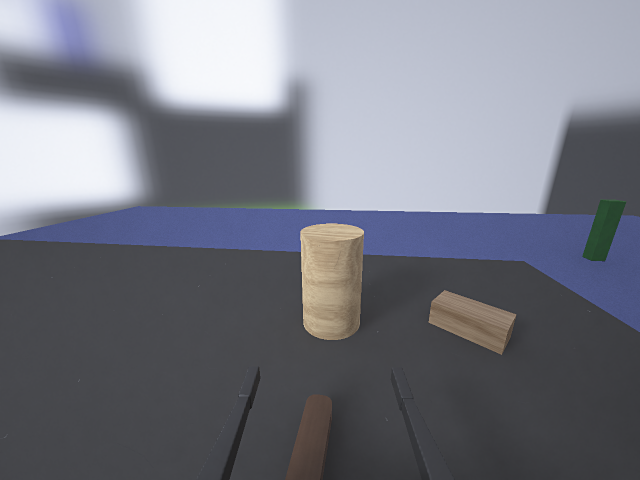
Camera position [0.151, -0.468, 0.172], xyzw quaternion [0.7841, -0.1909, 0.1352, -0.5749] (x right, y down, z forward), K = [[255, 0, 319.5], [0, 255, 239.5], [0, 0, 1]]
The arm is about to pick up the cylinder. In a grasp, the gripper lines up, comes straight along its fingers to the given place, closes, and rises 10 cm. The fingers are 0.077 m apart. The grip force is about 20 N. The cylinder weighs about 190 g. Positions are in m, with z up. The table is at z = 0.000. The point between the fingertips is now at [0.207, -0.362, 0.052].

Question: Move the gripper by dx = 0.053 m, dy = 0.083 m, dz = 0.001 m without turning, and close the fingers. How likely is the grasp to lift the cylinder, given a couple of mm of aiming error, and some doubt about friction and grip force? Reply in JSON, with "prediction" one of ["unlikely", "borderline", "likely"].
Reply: {"prediction": "unlikely"}

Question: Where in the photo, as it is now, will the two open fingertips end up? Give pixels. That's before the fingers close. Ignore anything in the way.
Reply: [293, 289] and [373, 289]

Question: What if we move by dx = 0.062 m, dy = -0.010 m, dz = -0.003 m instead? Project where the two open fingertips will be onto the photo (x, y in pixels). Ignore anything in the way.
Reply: [356, 351] and [473, 352]

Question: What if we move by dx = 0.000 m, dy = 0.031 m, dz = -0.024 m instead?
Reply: [251, 367] and [358, 368]

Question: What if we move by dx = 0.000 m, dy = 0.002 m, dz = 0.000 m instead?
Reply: [259, 369] and [388, 370]
